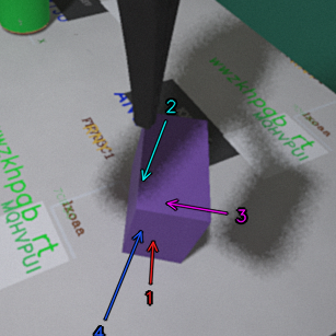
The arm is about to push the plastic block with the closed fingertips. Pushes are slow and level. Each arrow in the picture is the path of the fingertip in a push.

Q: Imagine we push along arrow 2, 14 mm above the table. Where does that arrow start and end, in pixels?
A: From (165, 120) to (143, 179)

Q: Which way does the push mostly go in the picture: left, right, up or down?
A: down

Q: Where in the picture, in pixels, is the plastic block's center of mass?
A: (163, 188)

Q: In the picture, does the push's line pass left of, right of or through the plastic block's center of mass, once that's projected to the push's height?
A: Left of it

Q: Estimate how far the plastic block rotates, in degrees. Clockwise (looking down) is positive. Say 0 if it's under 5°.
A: -19
